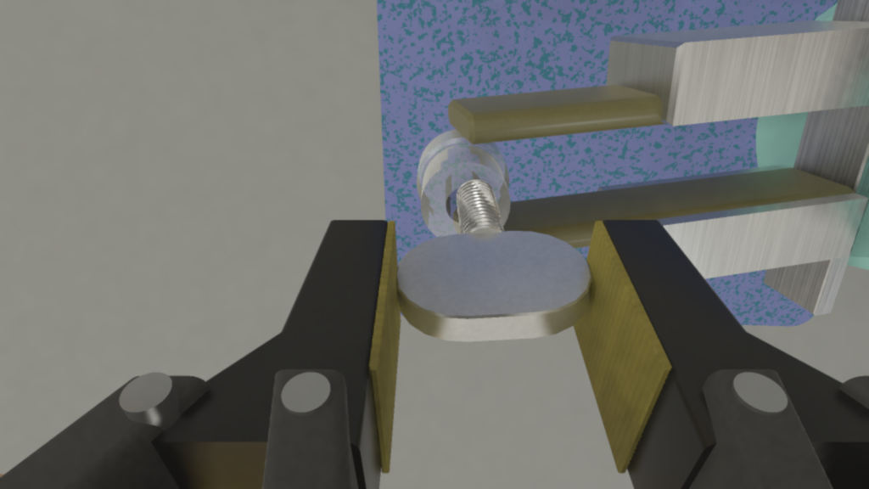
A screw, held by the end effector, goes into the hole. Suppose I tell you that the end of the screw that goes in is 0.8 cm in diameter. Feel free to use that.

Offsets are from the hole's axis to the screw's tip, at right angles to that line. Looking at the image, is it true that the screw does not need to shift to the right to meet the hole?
Yes

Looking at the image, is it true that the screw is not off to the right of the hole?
No

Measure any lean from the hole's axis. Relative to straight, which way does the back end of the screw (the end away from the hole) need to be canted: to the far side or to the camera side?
Camera side

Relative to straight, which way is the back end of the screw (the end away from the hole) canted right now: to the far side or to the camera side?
Far side

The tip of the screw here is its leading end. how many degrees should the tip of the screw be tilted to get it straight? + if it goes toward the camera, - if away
-9°

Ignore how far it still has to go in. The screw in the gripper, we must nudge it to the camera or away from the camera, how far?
Away from the camera, 2.2 mm.

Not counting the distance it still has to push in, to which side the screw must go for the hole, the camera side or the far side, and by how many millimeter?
To the far side, 2.2 mm.

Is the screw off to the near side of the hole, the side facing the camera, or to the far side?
near
